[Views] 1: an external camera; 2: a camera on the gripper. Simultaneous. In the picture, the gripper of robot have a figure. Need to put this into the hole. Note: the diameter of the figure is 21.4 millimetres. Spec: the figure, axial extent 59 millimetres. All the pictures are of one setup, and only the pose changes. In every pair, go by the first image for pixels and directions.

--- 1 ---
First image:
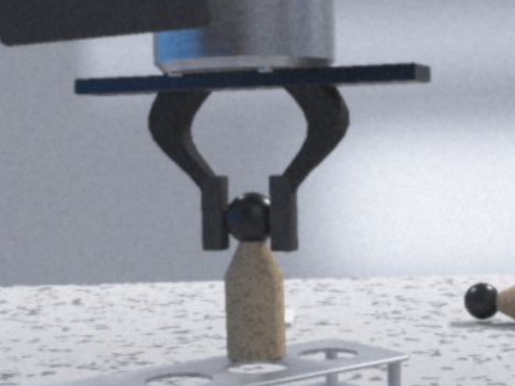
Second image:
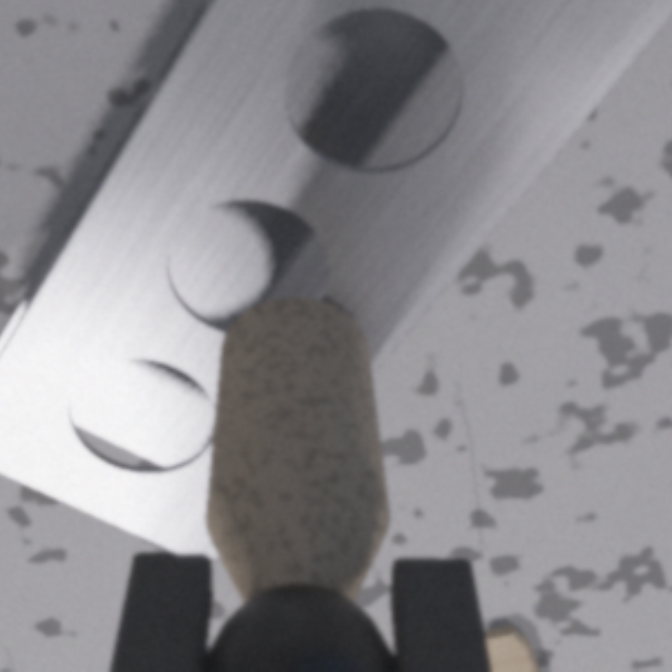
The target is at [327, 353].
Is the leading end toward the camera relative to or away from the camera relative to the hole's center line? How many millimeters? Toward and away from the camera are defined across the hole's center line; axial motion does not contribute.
2.5 mm toward

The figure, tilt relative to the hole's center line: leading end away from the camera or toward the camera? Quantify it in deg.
2 degrees toward

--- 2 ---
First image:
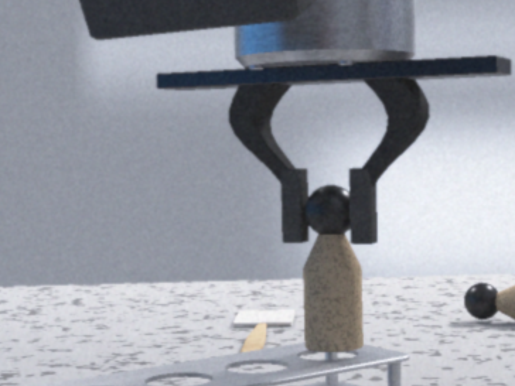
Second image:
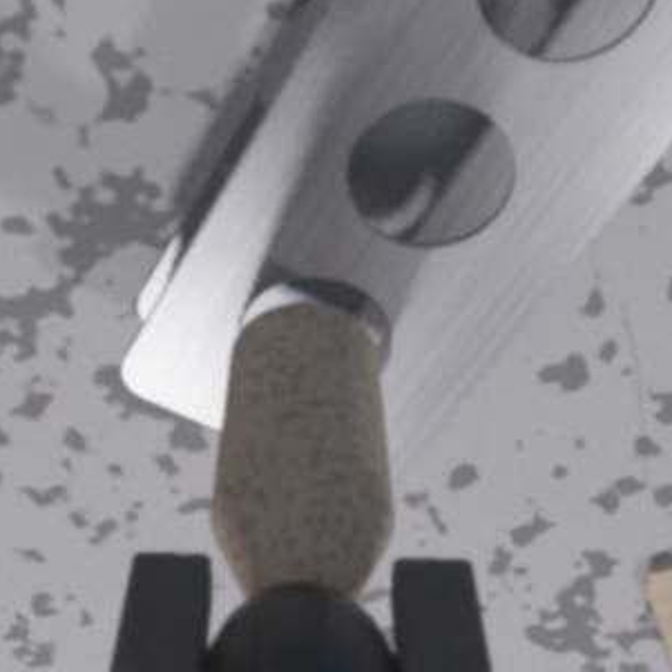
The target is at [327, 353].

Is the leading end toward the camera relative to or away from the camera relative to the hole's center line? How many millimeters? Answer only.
0.8 mm away

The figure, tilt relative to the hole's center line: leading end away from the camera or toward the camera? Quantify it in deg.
0 degrees

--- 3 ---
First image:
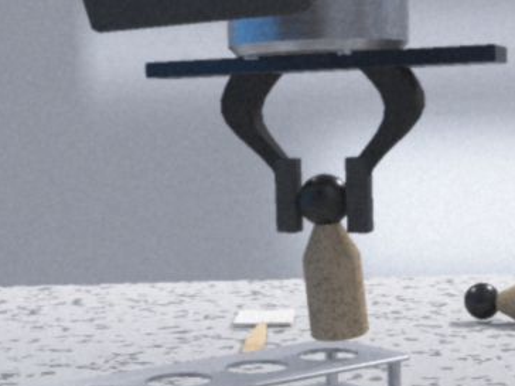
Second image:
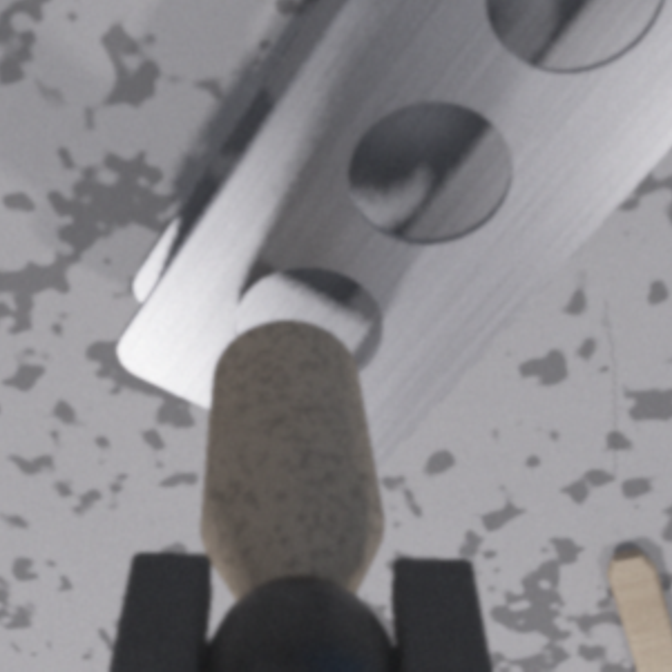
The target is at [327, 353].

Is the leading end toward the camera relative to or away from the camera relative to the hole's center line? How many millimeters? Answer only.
2.6 mm away

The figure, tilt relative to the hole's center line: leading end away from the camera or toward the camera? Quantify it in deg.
5 degrees away

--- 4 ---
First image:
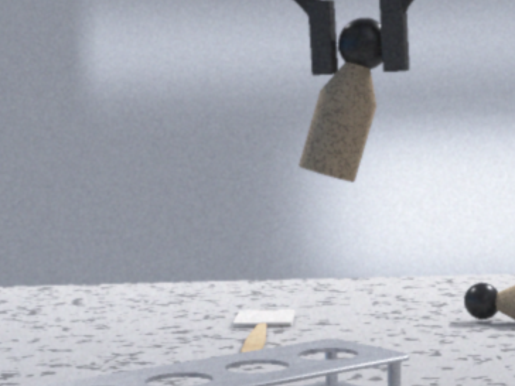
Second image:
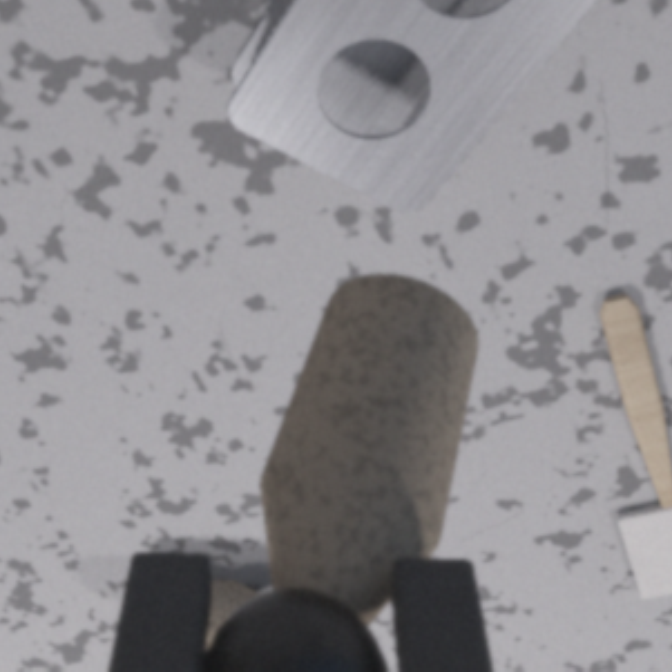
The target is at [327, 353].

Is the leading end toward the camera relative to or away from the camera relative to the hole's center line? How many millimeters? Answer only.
2.4 mm away

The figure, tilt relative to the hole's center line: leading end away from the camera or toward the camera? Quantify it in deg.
1 degree away

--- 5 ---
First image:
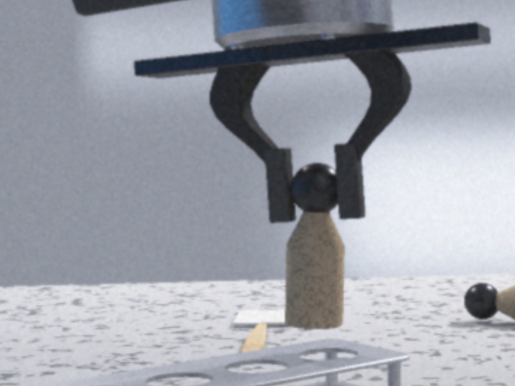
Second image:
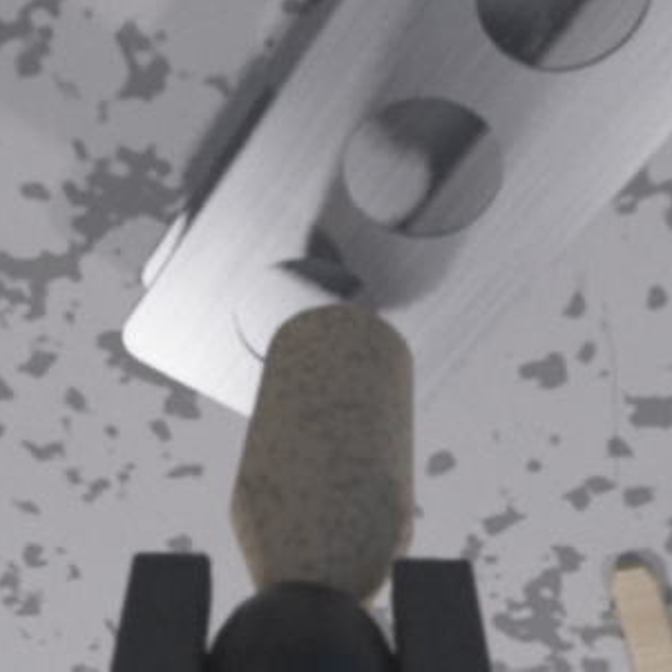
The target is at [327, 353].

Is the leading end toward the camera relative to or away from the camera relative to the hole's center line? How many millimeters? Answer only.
1.8 mm away

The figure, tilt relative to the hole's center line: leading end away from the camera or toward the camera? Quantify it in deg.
1 degree away
